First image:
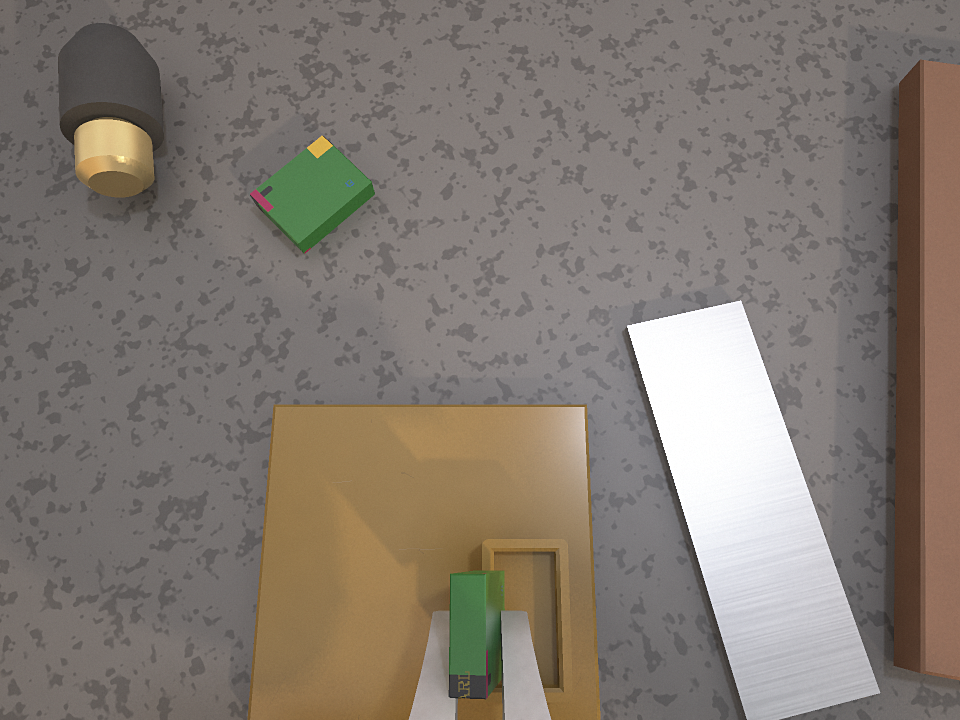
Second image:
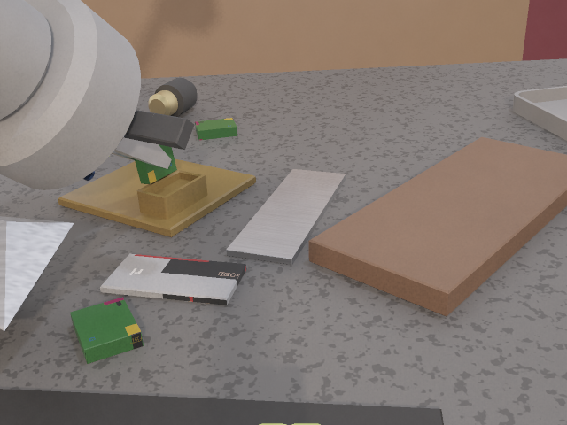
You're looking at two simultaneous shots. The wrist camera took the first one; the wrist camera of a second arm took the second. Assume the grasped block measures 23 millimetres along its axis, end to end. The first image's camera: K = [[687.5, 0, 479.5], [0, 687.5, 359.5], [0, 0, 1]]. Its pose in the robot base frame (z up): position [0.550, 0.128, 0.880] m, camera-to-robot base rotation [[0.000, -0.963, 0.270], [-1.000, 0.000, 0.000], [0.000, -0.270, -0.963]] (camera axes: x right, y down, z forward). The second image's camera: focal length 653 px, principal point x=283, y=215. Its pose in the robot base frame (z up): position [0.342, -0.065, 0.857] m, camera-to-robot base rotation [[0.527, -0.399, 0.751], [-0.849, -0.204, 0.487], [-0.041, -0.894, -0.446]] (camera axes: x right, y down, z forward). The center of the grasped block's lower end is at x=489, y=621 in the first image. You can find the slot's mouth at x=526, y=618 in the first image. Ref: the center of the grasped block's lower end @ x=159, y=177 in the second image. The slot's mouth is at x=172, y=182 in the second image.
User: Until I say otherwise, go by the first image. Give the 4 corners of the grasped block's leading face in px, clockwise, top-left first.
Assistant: x=474, y=570, x=504, y=570, x=505, y=674, x=474, y=673
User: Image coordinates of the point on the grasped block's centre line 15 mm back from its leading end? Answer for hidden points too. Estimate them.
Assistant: x=476, y=629
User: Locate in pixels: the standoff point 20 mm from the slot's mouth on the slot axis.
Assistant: x=534, y=629
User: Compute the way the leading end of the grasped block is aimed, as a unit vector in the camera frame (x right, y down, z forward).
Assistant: [0.16, 0.27, 0.95]
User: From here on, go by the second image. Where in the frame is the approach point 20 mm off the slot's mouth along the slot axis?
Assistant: x=166, y=139
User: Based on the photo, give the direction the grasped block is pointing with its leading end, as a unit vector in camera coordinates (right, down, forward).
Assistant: [0.18, 0.92, 0.36]
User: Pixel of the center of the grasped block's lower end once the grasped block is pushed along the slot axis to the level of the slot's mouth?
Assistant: x=159, y=180
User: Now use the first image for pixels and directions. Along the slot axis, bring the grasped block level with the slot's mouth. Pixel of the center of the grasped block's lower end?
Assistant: x=489, y=620
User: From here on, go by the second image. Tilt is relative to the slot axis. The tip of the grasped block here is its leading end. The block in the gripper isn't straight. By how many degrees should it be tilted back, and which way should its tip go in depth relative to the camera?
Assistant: 7°, tip away from the camera
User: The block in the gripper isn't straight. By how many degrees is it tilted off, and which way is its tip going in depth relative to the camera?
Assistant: 7°, tip toward the camera
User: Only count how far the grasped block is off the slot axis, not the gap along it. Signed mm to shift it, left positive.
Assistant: -5.2 mm
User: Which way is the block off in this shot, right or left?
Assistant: It's off to the left.
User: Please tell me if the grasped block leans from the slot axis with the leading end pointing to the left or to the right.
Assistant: Right
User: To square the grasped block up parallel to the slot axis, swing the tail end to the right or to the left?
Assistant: Right
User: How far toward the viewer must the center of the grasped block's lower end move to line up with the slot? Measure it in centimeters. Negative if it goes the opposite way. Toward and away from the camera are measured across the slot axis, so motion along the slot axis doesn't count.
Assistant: 0.45
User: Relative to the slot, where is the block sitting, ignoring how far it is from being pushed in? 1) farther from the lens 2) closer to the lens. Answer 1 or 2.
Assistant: 1
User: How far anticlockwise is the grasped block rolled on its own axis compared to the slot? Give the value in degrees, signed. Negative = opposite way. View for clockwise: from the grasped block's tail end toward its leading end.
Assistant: 0
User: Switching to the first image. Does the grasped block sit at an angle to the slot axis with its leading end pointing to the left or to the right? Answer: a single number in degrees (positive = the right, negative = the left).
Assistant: 9
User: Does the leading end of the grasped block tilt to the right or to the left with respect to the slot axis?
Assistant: Right
